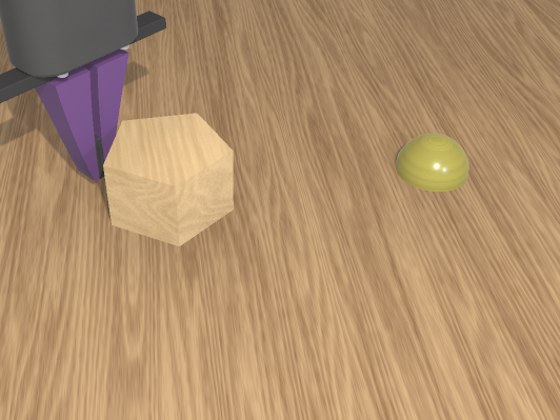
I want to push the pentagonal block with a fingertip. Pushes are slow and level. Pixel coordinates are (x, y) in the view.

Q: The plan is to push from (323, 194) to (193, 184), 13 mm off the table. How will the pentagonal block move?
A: It slides along with almost no turn.

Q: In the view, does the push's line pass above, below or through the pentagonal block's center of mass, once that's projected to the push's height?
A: Through it

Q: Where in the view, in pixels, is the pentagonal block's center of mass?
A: (168, 176)

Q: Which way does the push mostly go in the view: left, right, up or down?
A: left
